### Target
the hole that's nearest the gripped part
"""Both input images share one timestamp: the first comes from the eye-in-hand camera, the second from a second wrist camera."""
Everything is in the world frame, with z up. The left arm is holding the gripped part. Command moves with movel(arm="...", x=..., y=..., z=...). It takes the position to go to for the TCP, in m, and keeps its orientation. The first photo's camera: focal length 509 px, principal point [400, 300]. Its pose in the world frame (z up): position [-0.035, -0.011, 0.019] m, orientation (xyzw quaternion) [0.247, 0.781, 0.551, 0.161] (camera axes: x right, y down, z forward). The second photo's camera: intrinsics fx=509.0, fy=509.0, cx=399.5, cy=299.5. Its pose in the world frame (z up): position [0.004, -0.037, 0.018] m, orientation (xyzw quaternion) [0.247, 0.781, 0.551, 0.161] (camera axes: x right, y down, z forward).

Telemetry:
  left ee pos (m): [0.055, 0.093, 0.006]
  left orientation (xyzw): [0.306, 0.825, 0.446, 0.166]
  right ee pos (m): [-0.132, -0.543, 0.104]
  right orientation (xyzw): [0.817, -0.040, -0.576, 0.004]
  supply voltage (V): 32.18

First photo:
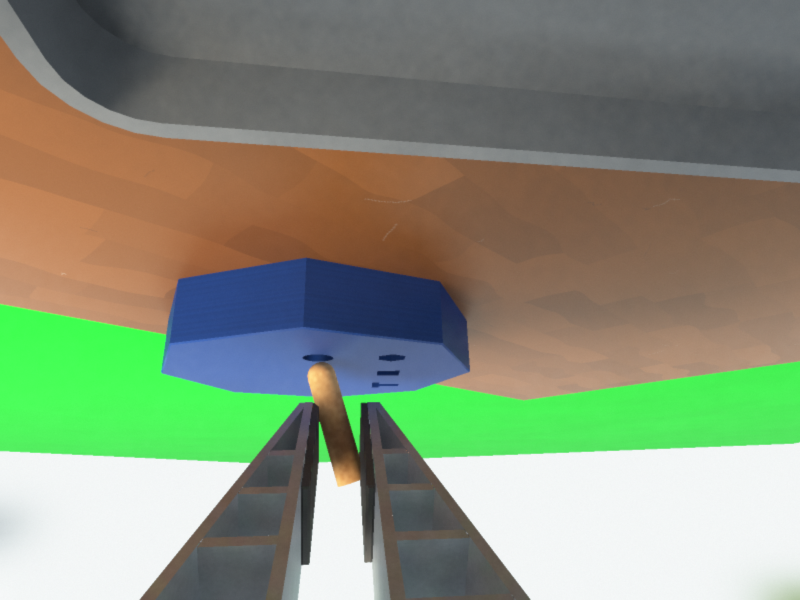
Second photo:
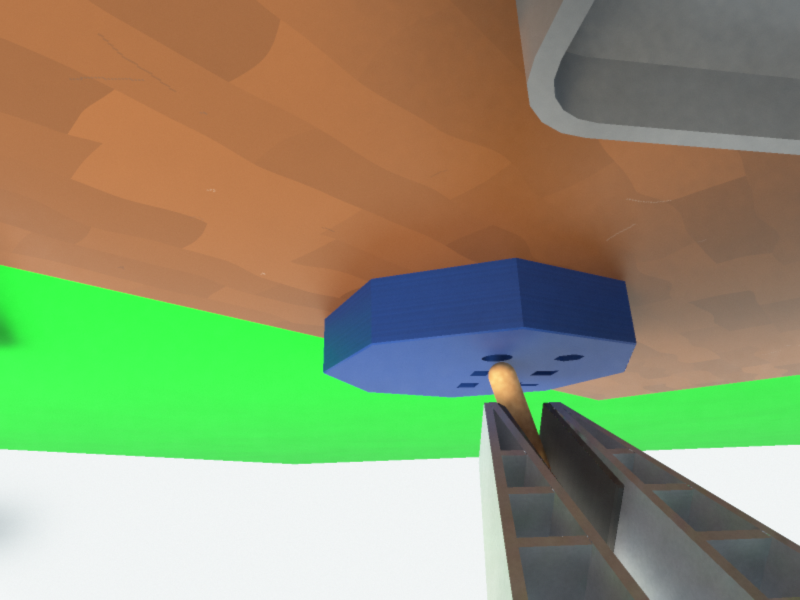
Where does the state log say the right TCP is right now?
[-0.132, -0.543, 0.104]

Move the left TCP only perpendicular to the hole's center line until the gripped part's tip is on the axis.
movel(arm="left", x=0.055, y=0.093, z=0.006)
